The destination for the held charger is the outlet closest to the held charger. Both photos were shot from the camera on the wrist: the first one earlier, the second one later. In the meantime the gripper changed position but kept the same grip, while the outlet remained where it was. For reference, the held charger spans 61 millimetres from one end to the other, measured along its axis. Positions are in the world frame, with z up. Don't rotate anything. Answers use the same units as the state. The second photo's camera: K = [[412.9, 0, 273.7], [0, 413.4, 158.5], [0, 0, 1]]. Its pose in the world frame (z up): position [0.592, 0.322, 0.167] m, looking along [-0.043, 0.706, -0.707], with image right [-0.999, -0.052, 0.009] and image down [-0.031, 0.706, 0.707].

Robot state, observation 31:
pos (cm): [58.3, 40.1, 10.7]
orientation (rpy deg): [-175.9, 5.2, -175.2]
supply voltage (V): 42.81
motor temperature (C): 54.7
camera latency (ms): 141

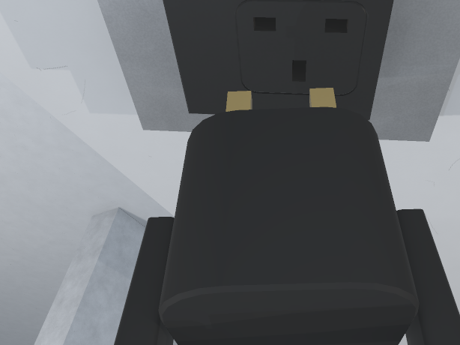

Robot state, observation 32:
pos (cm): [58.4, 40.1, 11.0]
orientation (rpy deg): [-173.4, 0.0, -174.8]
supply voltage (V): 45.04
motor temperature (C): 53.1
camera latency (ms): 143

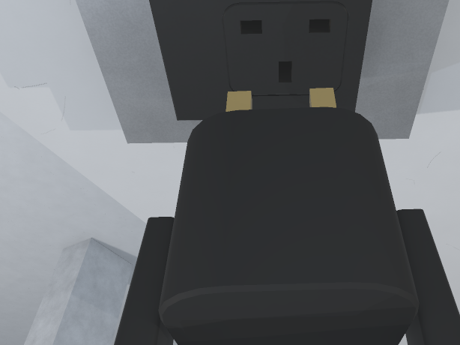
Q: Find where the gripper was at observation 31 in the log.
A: [58.3, 40.1, 10.7]
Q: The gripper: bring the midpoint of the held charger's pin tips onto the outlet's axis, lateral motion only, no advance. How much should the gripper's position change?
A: [-0.2, -0.4, 0.0]
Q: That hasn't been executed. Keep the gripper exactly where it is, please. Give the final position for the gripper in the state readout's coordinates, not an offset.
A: [58.4, 40.1, 11.0]
